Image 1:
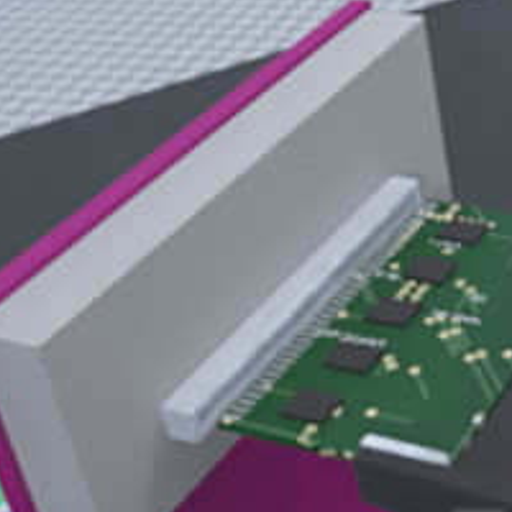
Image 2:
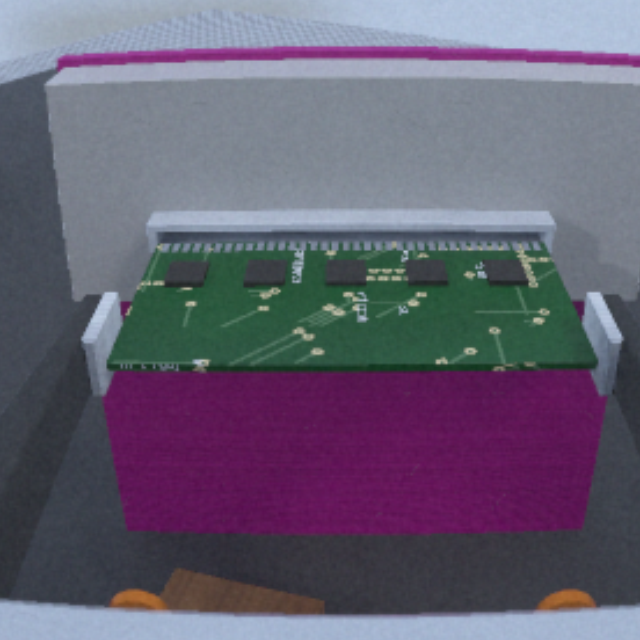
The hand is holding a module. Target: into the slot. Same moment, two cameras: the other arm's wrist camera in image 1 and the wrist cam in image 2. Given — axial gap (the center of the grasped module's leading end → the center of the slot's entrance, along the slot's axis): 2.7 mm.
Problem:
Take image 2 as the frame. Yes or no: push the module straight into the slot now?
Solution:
Yes. It's lined up and straight, so slide it straight in.
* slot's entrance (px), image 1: [319, 298]
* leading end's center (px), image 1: [331, 301]
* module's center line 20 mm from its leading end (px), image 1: [423, 320]
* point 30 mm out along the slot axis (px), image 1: [458, 326]
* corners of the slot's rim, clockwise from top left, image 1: [415, 191], [417, 204], [202, 429], [198, 415]
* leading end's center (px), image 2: [351, 245]
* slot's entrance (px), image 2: [351, 238]
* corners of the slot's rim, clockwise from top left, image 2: [156, 232], [545, 231], [544, 246], [158, 247]
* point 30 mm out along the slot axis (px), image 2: [351, 314]
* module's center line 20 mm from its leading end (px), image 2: [351, 294]
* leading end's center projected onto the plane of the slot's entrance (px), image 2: [351, 239]
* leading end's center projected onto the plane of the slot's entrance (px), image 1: [319, 299]
